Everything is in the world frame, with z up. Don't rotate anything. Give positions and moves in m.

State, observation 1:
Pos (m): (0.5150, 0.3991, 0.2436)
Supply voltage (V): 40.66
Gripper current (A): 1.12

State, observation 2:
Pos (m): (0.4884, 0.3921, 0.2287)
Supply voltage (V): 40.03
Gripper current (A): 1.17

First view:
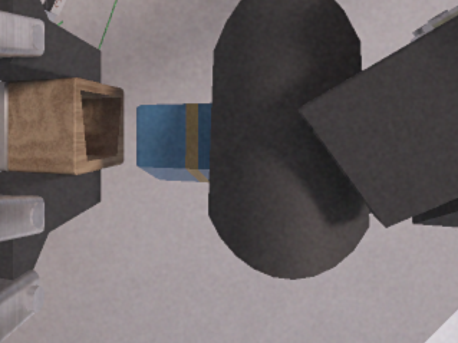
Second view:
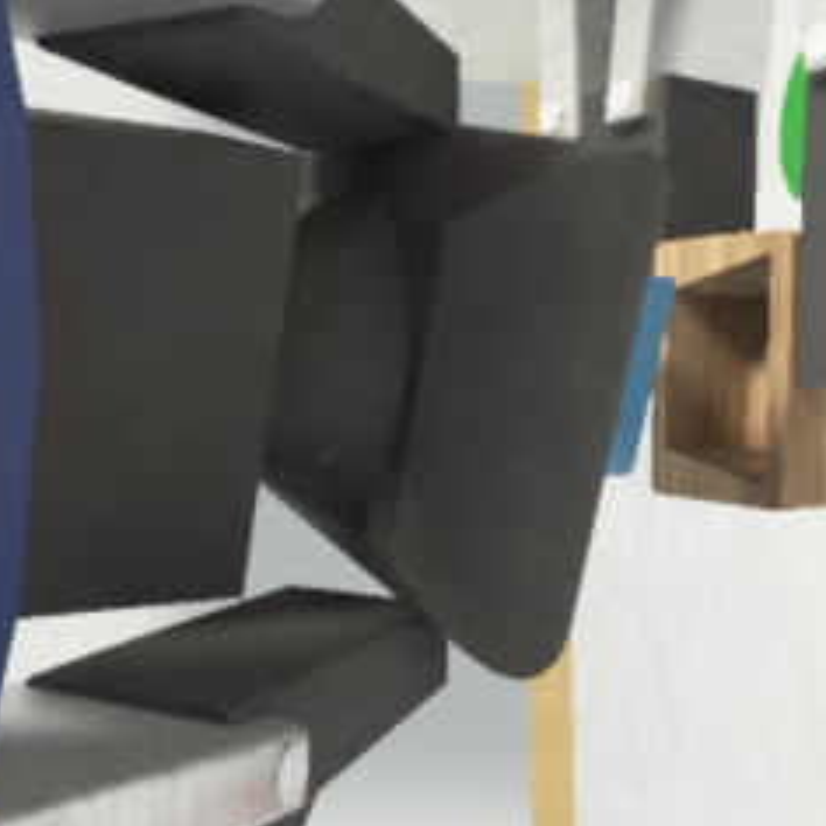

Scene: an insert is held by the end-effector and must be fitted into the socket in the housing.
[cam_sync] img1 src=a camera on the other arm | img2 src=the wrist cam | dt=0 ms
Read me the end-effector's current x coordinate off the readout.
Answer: 0.4884 m
